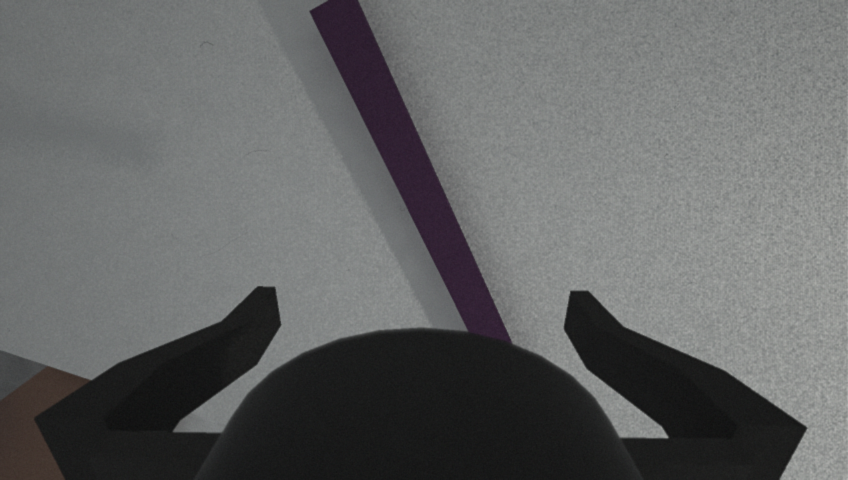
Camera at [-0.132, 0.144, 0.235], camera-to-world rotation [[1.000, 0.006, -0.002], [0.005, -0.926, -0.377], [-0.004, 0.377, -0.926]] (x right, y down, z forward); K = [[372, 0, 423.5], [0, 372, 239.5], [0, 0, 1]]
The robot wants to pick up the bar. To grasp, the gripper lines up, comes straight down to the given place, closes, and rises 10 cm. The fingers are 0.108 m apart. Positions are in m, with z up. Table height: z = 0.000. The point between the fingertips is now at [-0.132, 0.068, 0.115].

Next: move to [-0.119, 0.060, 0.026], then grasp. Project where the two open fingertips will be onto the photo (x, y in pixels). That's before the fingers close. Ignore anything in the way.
[355, 237] and [534, 239]

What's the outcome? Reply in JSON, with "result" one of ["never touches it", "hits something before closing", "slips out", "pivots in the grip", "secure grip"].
{"result": "never touches it"}

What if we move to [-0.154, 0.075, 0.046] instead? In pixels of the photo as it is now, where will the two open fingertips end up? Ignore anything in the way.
[282, 225] and [482, 228]

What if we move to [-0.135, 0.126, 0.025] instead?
[318, 124] and [518, 126]
